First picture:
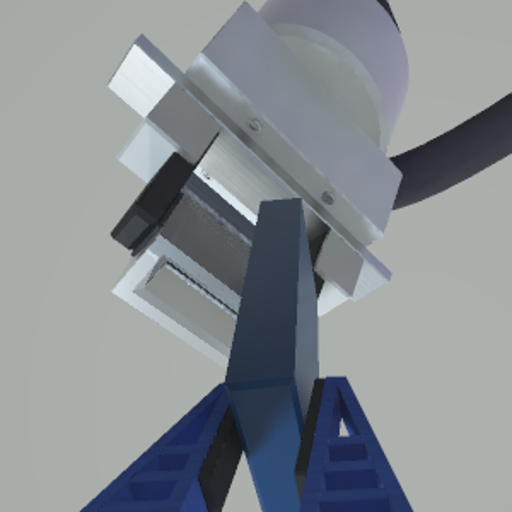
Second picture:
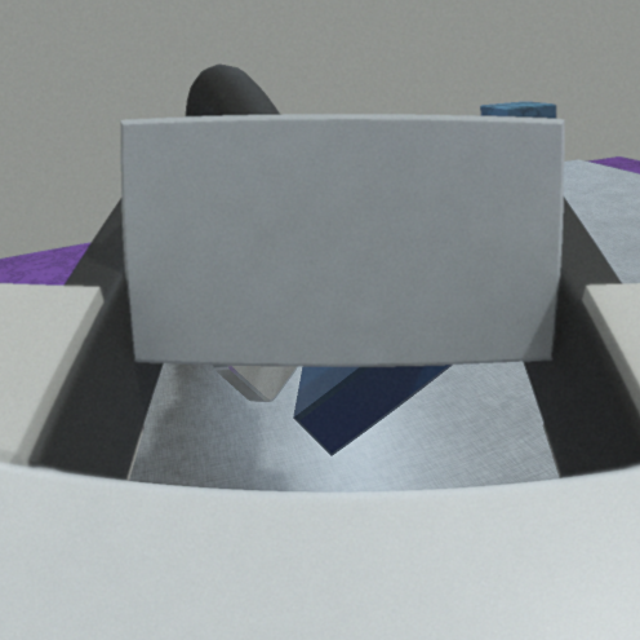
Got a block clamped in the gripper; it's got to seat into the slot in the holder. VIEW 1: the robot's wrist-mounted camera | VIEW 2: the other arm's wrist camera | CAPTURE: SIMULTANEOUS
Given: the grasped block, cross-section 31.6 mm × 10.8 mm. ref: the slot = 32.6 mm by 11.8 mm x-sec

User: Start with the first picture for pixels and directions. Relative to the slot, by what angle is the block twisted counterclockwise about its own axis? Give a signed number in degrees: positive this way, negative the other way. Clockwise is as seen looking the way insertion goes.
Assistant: -40
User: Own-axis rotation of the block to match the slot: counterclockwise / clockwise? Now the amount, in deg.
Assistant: Counterclockwise, 40°
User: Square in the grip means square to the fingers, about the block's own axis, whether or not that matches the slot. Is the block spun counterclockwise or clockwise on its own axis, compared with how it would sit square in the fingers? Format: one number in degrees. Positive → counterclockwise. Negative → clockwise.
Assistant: 0
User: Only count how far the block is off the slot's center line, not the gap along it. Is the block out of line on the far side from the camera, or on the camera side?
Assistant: On the camera side, 25.3 mm.
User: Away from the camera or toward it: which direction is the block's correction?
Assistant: Away from the camera.
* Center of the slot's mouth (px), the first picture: (202, 312)
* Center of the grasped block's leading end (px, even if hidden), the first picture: (290, 253)
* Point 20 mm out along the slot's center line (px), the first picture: (192, 348)
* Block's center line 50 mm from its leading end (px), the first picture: (284, 348)
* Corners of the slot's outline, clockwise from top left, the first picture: (166, 263), (259, 332), (235, 356), (141, 291)
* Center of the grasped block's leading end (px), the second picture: (378, 390)
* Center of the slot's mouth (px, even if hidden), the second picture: (342, 210)
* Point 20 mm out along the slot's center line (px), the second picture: (342, 200)
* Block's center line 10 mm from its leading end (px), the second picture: (375, 370)
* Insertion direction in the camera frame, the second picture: [0.02, 0.12, -0.99]
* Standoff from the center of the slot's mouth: 0.1 mm
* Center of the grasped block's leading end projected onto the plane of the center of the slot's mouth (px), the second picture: (378, 390)
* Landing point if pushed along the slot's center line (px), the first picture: (290, 253)
